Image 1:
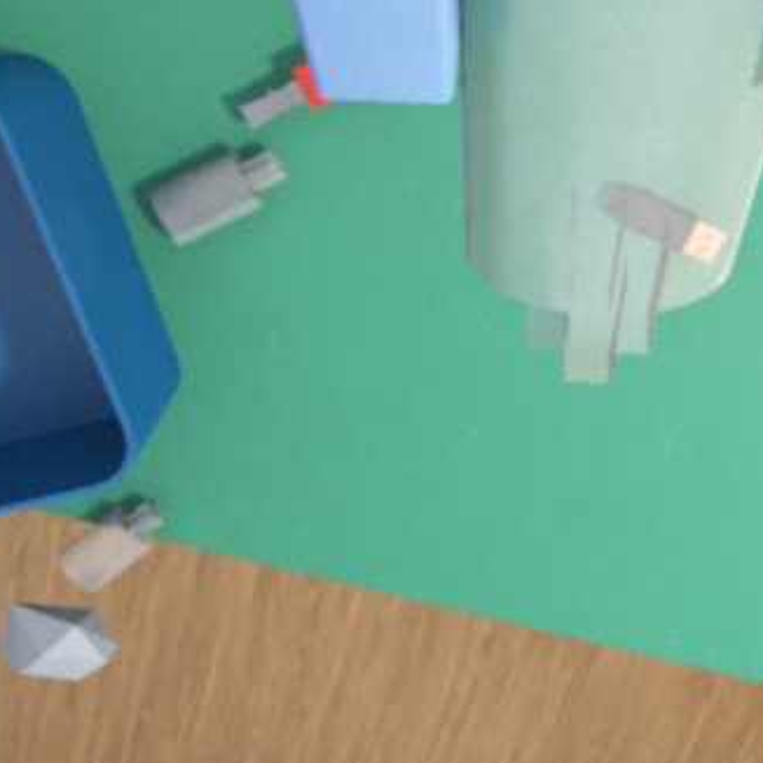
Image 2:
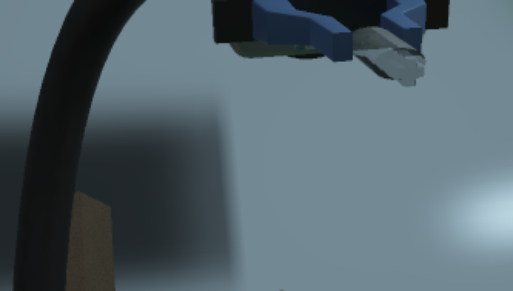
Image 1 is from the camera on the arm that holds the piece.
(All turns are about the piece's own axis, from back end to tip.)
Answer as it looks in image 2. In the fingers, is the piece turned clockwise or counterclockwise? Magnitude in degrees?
0°
